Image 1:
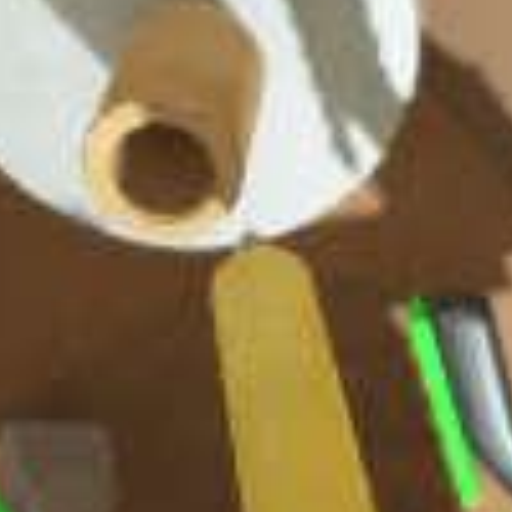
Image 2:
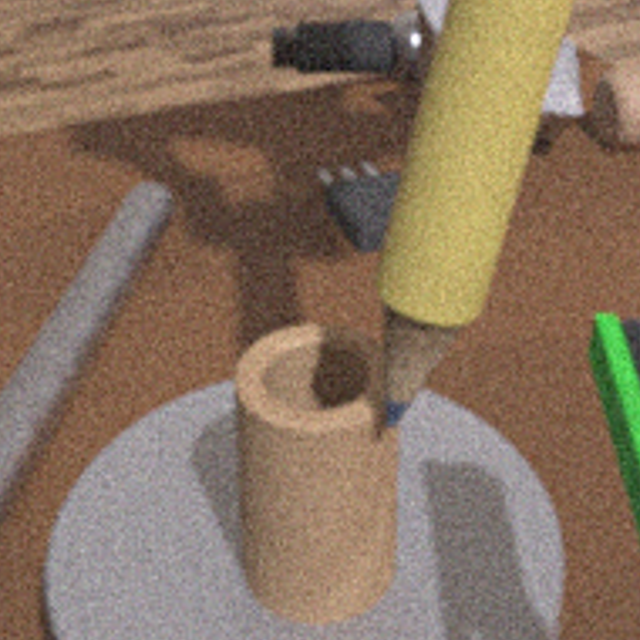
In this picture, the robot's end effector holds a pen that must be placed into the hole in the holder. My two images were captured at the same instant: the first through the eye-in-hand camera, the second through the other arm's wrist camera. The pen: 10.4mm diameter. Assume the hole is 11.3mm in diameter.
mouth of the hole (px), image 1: [161, 173]
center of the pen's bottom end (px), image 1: [249, 231]
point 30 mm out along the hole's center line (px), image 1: [110, 329]
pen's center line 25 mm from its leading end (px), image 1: [272, 338]
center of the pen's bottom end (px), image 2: [390, 424]
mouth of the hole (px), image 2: [316, 371]
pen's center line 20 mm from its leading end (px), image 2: [441, 246]
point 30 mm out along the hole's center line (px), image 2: [313, 110]
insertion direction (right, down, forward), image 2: [0.00, 0.93, 0.36]
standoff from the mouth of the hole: 0.3 mm
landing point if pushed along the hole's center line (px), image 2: [390, 427]
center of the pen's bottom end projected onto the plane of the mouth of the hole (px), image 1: [250, 230]
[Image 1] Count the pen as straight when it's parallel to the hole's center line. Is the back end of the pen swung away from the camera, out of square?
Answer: No
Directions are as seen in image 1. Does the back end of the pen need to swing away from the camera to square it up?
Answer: Yes
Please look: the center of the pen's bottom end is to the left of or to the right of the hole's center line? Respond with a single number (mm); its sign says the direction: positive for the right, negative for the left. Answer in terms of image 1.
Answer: 10.8
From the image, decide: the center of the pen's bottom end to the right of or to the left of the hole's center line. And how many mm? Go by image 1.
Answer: right, 10.8 mm
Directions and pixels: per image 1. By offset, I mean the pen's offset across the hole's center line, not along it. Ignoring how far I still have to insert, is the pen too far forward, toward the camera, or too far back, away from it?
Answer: It's too far back.
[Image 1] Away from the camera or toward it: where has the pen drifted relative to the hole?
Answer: Away from it
